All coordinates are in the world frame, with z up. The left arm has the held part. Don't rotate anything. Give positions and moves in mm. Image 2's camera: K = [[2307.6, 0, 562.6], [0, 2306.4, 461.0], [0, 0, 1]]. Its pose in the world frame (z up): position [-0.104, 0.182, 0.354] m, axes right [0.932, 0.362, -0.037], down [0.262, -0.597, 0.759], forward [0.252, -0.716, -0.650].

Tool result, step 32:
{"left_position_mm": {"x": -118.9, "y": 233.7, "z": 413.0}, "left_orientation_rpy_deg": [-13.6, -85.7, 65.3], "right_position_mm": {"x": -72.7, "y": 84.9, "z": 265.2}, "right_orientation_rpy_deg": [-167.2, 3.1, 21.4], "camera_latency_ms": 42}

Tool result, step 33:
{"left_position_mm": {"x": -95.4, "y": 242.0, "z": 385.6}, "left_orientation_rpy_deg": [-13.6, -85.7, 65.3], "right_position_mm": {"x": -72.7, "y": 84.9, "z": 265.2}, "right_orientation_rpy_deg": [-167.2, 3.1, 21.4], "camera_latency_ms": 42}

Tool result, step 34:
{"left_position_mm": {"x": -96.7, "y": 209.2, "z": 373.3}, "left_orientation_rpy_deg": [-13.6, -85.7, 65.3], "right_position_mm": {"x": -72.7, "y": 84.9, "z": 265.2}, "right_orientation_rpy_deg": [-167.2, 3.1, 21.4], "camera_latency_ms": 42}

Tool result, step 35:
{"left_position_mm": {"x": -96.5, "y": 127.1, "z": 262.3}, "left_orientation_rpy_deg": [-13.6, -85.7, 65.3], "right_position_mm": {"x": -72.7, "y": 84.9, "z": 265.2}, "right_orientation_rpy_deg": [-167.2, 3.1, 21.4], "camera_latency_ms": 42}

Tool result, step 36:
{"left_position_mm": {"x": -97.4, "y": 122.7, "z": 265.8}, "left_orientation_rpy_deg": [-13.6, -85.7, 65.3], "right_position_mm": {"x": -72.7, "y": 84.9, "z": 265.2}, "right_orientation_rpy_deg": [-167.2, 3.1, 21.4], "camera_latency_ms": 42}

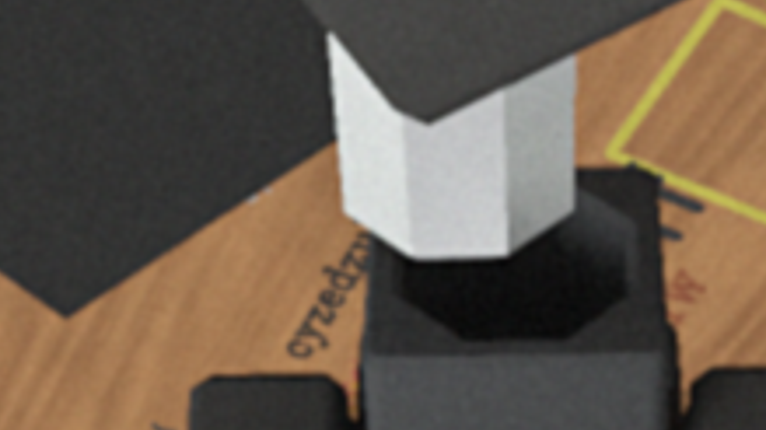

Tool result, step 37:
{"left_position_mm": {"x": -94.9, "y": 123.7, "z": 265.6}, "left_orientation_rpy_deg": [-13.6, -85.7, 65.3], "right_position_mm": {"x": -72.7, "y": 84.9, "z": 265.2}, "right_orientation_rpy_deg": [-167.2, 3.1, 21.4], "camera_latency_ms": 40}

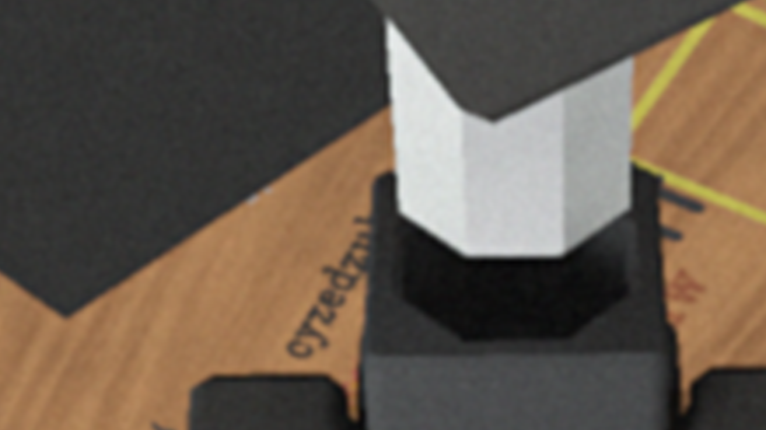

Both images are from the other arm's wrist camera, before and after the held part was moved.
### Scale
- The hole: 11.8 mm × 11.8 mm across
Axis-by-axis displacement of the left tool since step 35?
{"x": 1.6, "y": -3.4, "z": 3.3}

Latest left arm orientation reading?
[-13.6, -85.7, 65.3]

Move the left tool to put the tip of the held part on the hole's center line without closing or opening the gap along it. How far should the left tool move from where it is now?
{"x": -0.1, "y": 0.0, "z": 0.1}
